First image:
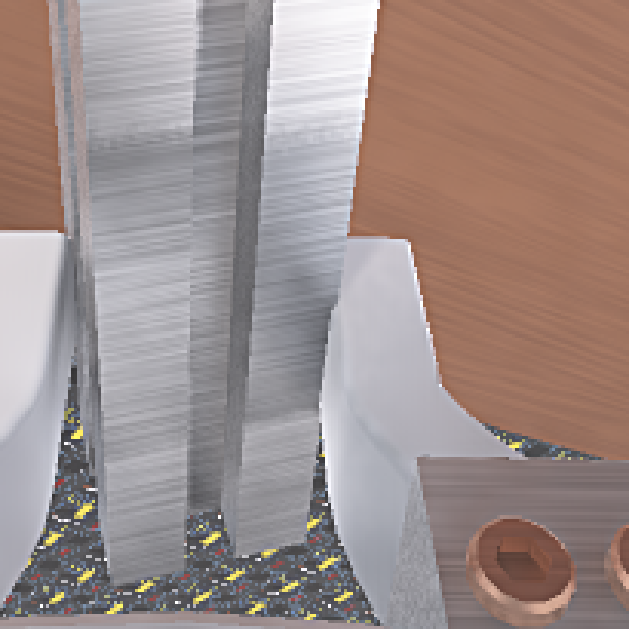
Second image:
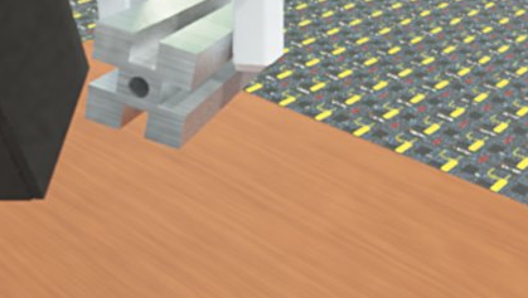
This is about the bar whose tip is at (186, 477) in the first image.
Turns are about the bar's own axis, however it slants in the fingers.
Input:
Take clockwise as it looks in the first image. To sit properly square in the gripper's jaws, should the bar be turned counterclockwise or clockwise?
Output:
clockwise
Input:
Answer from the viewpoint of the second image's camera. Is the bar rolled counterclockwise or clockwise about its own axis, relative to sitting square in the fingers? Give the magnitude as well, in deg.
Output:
clockwise, 14.8°
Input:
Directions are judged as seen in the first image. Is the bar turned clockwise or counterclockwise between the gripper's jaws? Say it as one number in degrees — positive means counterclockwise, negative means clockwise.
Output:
14.8
